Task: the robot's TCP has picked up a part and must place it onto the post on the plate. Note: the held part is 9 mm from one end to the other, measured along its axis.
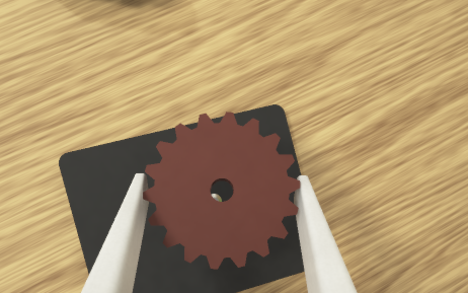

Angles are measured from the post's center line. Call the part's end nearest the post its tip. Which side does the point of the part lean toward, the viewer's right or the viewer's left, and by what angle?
The viewer's right, 9°
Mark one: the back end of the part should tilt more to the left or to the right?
right
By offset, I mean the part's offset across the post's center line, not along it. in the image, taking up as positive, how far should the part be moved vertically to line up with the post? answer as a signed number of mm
-3 mm
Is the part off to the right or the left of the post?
It's off to the right.
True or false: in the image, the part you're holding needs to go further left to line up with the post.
True
